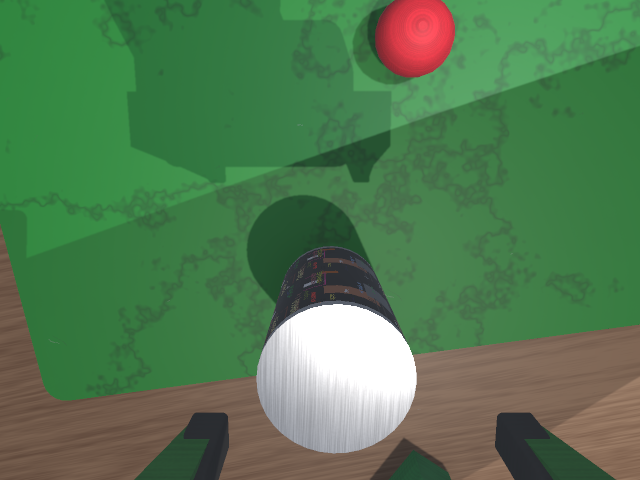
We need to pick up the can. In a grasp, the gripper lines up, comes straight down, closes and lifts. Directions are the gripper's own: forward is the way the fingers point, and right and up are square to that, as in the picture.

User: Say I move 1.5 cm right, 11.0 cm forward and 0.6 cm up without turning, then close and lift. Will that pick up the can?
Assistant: No.

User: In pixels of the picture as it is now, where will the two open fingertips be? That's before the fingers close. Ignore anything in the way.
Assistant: [304, 285] and [442, 285]

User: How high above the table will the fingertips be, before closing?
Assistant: 8.5 cm
